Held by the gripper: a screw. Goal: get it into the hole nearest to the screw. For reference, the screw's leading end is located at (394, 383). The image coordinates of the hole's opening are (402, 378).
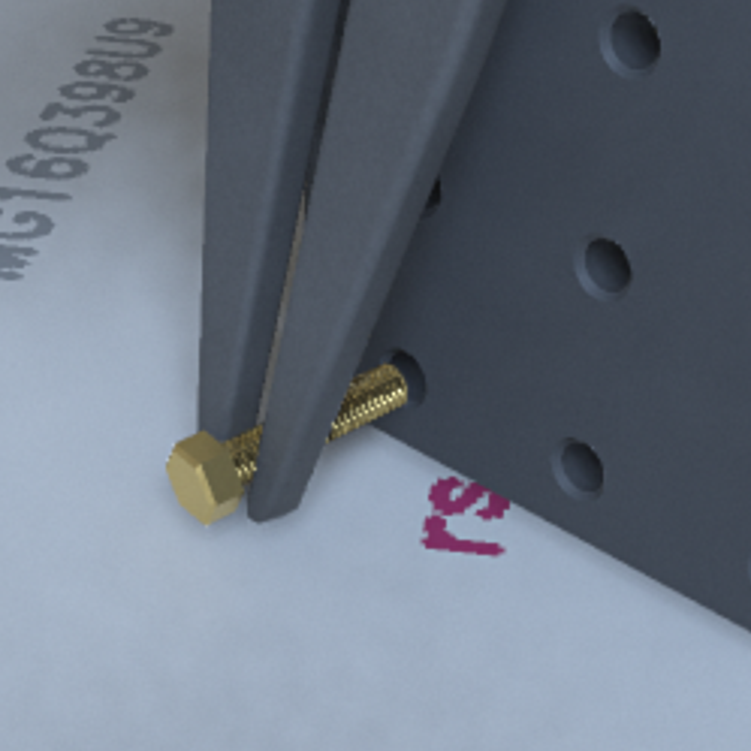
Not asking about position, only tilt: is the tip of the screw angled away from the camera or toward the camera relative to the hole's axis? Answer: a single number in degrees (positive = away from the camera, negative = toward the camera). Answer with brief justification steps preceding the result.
If it were straight, the screw would be seen about 49° from end-on
It's seen about 60° from end-on
Its rear end leans 60 - 49 = 11° away from the camera, so its tip points toward the camera
Answer: -11
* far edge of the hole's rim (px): (387, 386)
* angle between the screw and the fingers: 110 degrees
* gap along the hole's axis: 1.7 mm
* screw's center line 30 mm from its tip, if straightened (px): (221, 469)
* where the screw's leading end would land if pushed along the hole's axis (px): (403, 379)
